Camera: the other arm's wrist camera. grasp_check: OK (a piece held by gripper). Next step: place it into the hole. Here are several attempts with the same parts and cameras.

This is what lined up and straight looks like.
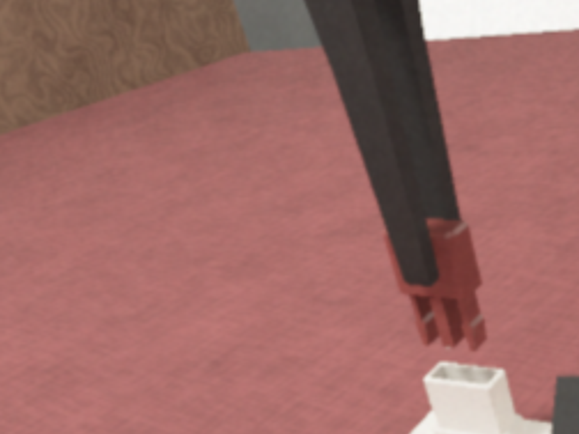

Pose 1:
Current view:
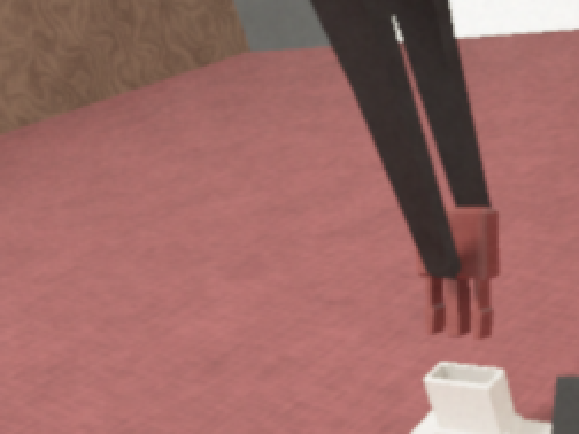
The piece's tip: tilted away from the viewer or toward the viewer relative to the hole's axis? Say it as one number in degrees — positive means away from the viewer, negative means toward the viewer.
-17
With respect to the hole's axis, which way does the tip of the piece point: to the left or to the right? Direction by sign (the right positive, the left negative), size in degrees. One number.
-13
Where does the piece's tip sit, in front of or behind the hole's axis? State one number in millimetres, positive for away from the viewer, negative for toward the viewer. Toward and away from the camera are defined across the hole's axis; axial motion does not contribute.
1.5
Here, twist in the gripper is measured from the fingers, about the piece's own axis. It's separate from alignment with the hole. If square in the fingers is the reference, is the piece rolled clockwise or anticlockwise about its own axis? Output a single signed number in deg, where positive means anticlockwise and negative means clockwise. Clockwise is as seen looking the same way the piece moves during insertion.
1
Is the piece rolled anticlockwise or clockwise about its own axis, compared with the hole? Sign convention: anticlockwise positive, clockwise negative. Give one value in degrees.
1
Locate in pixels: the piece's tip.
[459, 335]

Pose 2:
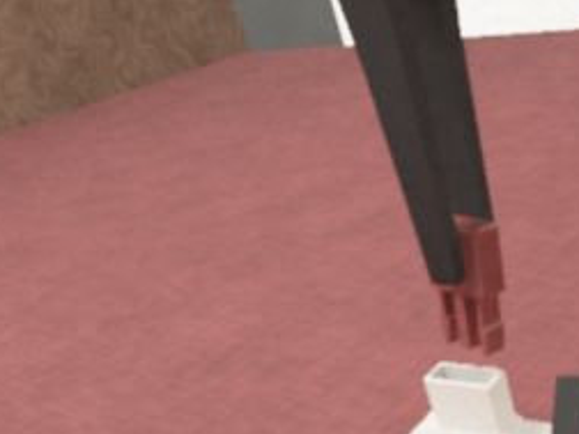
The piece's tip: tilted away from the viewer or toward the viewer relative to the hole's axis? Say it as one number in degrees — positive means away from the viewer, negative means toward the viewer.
-6
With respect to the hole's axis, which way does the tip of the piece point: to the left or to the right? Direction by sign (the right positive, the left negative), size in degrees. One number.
-6
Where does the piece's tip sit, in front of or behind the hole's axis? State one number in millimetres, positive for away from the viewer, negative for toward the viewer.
-3.9
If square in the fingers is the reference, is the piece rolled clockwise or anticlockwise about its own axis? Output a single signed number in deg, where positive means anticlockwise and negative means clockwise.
-16
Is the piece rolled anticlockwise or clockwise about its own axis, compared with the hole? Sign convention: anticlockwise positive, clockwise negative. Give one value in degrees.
-16
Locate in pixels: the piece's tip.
[474, 345]

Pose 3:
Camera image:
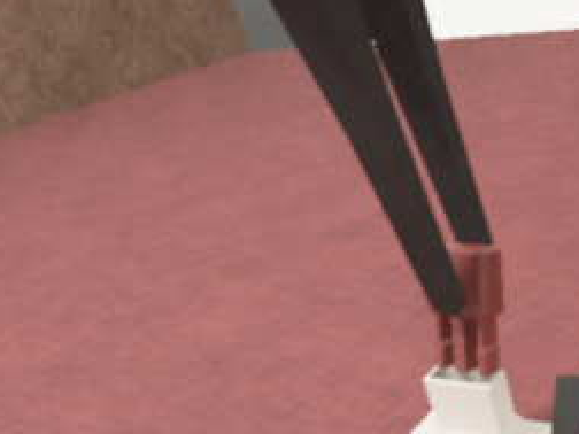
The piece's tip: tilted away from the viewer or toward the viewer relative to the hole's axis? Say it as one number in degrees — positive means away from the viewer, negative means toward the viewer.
-14
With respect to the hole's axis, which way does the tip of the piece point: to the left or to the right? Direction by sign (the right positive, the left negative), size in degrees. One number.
-10
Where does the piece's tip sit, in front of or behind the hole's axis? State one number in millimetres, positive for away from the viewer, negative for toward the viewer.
-1.6
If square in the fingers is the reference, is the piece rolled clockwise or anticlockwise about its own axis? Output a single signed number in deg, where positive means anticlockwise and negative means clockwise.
-7
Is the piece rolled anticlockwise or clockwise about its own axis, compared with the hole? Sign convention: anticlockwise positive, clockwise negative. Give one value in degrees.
-8
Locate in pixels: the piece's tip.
[468, 370]

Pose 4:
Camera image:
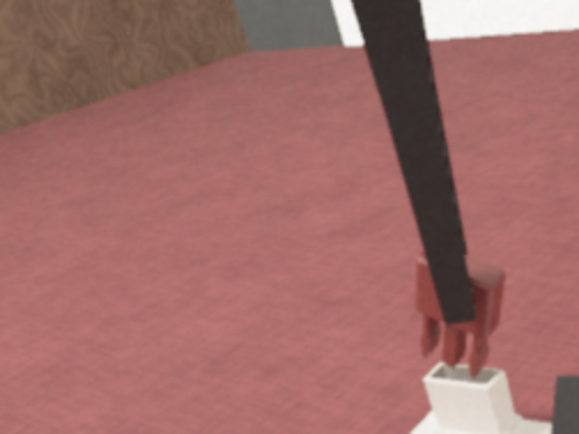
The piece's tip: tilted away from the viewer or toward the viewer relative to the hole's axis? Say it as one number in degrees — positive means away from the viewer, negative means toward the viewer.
17
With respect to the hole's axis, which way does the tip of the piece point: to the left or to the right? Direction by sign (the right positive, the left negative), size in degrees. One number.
-14
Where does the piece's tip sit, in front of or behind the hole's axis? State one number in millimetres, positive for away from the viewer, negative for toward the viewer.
3.5
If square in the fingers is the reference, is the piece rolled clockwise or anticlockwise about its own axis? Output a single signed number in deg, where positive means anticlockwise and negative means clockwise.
-30
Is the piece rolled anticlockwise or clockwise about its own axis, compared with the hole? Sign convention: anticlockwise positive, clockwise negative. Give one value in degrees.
1
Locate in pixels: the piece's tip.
[453, 360]

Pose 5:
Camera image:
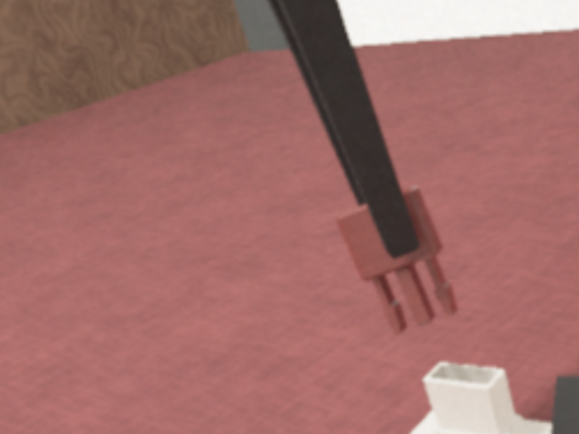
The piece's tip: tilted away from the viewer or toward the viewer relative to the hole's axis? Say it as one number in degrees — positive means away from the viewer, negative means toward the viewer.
-17
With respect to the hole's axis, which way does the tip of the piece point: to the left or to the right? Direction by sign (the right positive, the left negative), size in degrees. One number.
7
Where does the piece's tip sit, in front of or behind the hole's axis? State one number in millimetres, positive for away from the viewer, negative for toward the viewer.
1.7
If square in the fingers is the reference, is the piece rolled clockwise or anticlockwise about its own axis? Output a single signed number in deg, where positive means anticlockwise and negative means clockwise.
-25
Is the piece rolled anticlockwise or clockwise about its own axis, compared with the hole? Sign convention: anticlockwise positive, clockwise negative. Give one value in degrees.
25
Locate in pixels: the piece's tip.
[427, 321]

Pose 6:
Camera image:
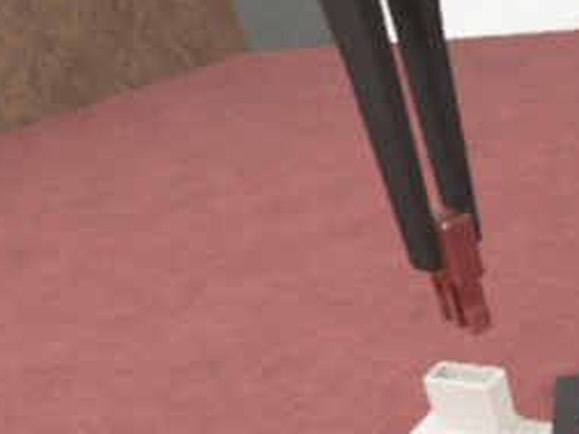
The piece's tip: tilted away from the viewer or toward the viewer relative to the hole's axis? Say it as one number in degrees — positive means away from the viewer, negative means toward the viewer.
-1
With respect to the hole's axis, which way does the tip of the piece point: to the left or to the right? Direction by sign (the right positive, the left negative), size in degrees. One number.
2
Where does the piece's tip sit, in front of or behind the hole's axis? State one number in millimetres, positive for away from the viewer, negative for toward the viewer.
14.5
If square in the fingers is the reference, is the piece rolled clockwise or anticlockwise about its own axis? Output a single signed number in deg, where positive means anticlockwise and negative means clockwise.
-14
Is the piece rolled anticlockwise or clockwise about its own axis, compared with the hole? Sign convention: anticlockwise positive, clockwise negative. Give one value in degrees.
-25
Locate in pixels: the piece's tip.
[467, 324]

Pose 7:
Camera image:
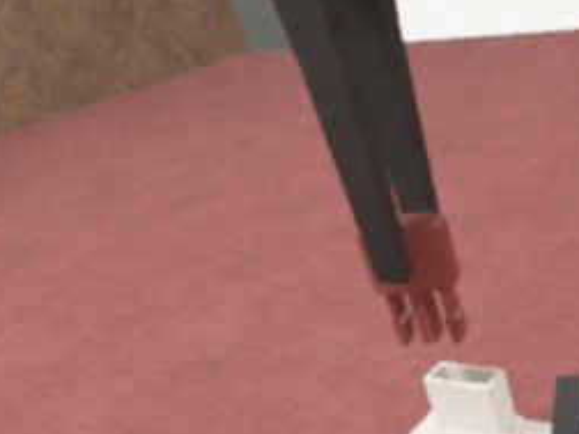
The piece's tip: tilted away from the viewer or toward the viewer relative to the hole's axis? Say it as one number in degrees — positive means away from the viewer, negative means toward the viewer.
2
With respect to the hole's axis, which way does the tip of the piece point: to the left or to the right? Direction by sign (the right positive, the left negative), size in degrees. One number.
1
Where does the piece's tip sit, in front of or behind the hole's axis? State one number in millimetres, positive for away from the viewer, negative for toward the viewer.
-2.8
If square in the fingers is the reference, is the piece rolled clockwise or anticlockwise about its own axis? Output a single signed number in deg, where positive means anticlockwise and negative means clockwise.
13
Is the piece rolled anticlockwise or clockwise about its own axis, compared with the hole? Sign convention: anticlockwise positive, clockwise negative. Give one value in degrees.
13
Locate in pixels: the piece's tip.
[434, 338]
